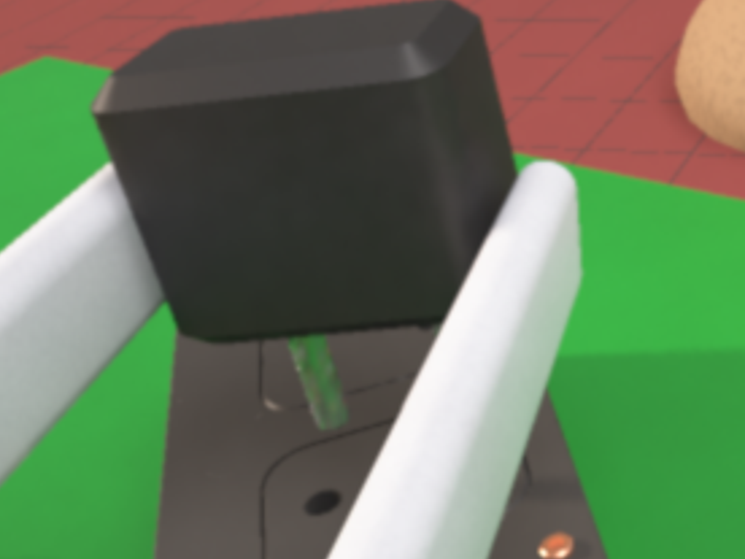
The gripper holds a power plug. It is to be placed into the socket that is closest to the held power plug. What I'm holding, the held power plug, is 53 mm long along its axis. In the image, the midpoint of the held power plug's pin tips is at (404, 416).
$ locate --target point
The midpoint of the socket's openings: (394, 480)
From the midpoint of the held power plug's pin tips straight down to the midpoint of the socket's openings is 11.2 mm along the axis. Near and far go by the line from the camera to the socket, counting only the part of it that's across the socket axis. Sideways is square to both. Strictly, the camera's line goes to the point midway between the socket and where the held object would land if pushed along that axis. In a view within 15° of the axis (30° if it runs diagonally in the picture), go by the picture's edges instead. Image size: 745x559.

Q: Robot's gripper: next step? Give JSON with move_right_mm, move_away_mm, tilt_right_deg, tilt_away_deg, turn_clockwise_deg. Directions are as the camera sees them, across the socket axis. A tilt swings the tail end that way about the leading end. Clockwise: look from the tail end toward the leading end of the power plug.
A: {"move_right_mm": -3.7, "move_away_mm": 2.6, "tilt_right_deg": 0, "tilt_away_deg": -3, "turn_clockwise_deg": -22}
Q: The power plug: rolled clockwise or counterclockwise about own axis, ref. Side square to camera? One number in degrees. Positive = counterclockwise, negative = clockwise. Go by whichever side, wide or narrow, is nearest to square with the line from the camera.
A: -26
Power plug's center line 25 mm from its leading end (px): (352, 250)
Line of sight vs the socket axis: 53°
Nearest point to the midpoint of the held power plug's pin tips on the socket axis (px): (373, 415)
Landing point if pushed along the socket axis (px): (425, 481)
